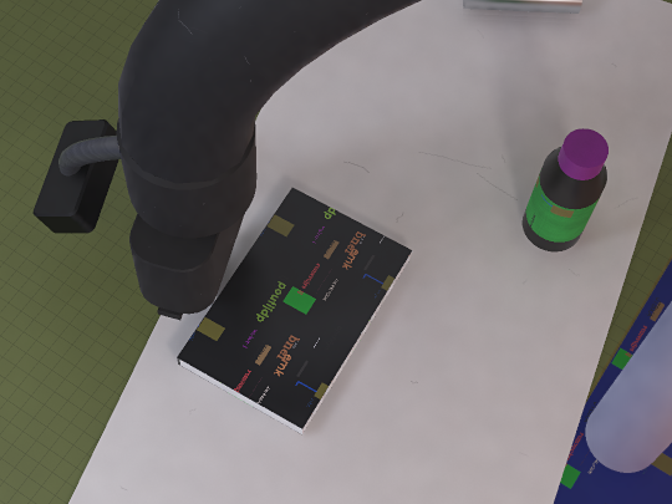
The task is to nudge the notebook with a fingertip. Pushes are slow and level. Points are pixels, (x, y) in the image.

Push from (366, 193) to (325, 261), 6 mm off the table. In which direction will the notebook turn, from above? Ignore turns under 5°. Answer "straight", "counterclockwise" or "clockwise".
straight
